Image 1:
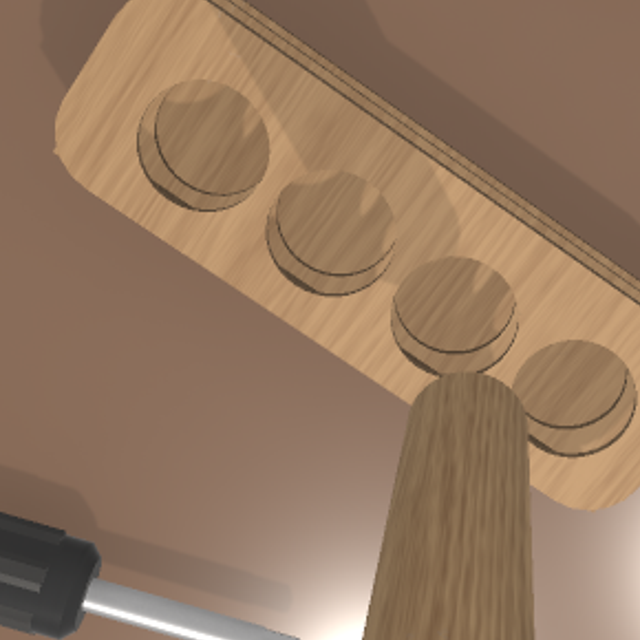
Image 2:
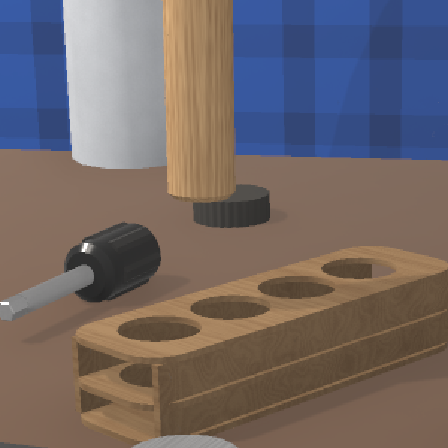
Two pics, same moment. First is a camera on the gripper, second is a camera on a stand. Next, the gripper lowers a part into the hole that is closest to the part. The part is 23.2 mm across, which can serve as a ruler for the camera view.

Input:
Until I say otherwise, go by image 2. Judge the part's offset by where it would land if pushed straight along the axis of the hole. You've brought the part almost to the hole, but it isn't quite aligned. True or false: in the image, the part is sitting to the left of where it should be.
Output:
True
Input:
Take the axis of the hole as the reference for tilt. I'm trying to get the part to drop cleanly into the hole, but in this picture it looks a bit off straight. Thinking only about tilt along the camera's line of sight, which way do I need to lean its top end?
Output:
Toward the camera
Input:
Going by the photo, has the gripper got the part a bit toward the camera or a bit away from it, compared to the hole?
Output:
A bit toward the camera, 1 mm.
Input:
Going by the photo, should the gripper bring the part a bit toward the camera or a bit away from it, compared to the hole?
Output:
A bit away from the camera, 1 mm.
